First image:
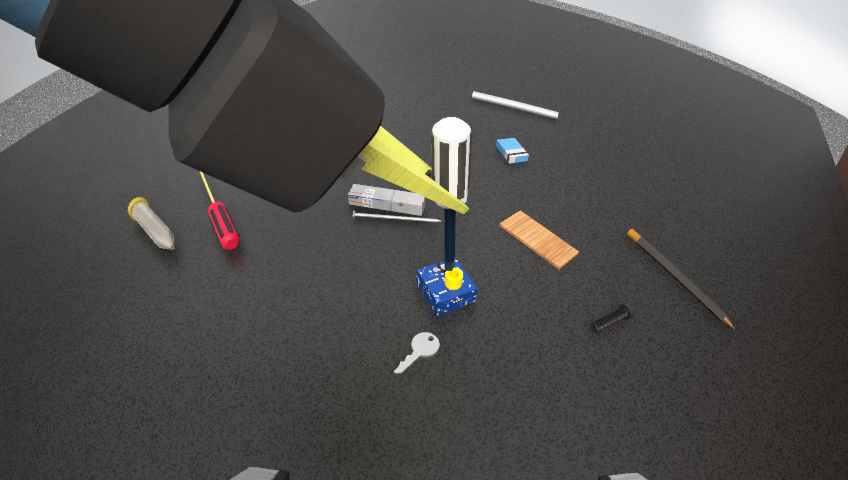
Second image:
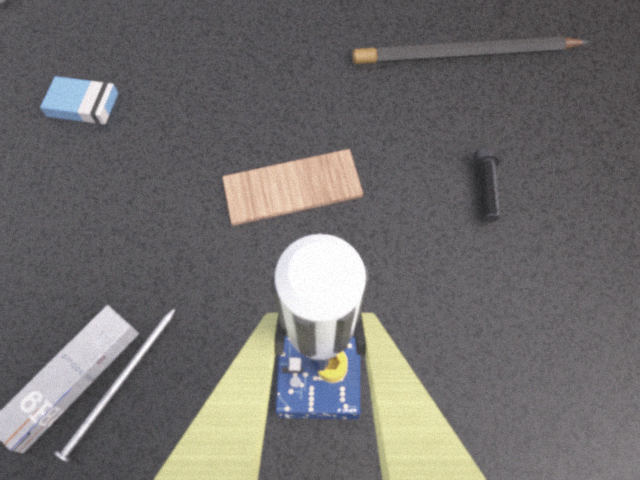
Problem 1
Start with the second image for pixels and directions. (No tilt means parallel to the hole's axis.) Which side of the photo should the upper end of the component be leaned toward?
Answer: The left.
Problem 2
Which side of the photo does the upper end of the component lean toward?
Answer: The right.
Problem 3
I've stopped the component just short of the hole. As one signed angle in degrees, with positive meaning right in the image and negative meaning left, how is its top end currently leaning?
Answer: 2°
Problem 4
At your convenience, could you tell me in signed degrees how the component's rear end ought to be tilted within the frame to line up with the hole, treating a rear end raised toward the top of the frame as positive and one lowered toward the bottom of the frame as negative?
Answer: +5°
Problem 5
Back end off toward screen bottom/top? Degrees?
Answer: Toward screen bottom, 5°
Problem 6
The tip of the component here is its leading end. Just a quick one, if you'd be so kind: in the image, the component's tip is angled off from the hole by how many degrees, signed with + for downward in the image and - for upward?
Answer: -5°
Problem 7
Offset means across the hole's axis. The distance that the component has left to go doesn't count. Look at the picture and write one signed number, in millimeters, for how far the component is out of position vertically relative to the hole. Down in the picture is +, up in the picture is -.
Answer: +1 mm
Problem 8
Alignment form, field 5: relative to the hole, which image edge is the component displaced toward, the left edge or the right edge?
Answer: Left edge
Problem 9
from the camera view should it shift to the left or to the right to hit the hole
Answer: to the right
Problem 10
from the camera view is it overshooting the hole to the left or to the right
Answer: to the left
